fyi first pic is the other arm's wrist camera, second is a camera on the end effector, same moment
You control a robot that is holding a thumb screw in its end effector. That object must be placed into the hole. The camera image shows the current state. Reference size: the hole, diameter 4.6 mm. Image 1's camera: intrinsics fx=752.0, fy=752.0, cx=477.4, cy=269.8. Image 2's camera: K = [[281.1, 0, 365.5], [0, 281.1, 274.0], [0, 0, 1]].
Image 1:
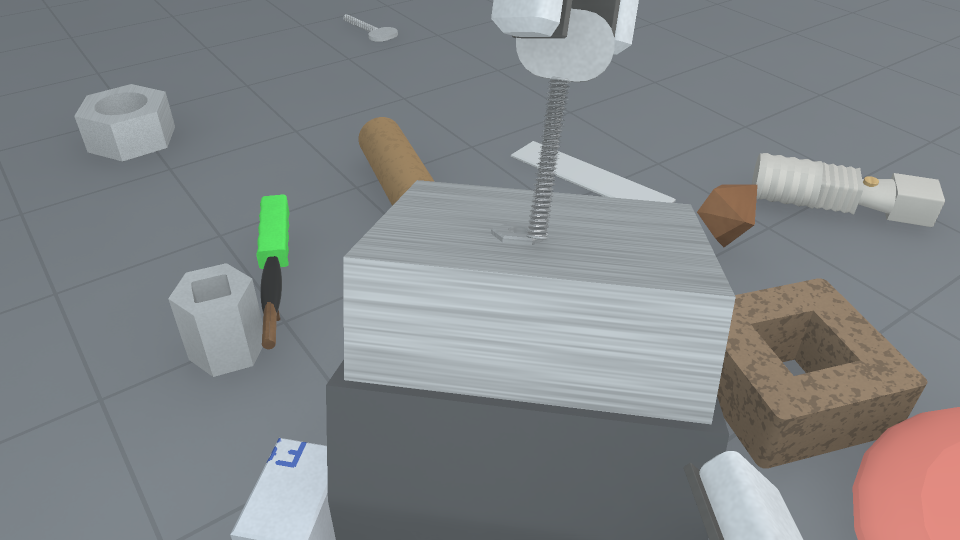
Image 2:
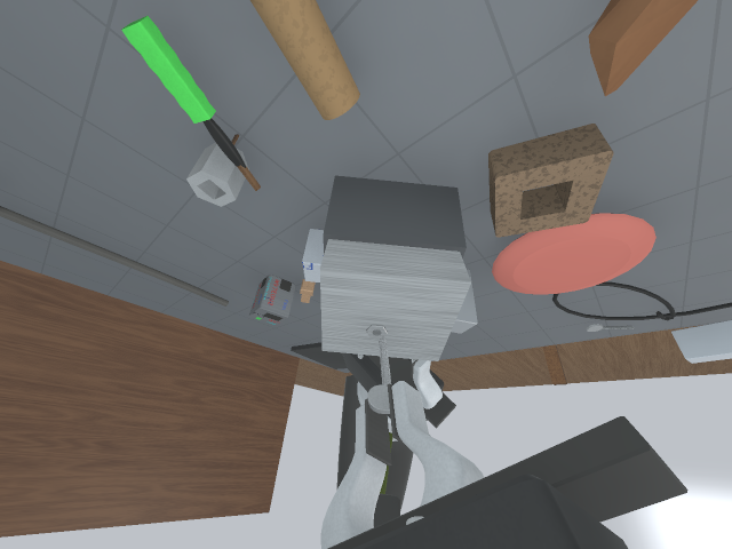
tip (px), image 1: (536, 237)
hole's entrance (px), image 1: (520, 230)
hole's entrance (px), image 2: (376, 332)
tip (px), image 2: (382, 340)
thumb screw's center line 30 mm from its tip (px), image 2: (387, 390)
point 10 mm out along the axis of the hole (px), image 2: (376, 349)
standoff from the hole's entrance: 0.5 mm
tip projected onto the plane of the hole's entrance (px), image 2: (382, 340)
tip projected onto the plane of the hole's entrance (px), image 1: (536, 240)
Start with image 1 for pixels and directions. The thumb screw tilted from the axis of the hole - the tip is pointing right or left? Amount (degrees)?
left, 4 deg
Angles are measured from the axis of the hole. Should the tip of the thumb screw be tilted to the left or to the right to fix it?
The tip should be tilted to the right.
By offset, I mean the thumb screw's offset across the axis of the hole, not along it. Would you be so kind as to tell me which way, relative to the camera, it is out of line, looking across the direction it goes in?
Toward the camera
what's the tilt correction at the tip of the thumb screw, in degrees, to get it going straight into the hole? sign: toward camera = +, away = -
-10°
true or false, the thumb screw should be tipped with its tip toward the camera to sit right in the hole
false
